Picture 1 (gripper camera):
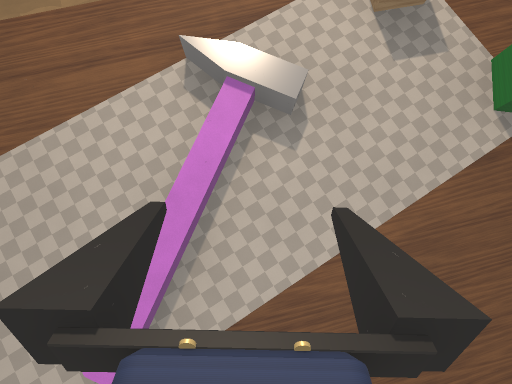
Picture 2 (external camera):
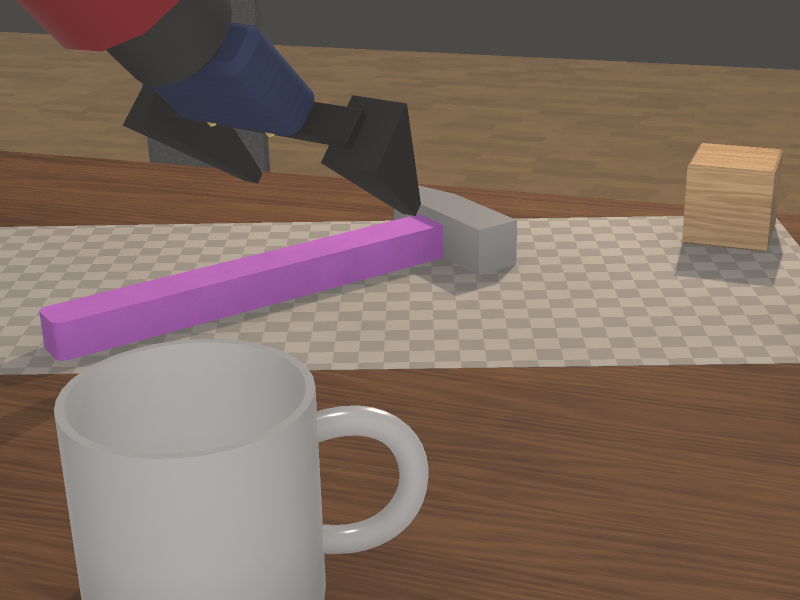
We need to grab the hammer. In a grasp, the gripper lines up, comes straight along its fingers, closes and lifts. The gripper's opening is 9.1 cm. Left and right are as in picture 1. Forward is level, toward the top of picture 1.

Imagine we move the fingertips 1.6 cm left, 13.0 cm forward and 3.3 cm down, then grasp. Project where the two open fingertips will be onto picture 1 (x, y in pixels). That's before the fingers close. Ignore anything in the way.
[168, 38] and [289, 44]

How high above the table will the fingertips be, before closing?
3.5 cm

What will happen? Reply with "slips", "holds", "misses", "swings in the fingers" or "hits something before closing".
misses
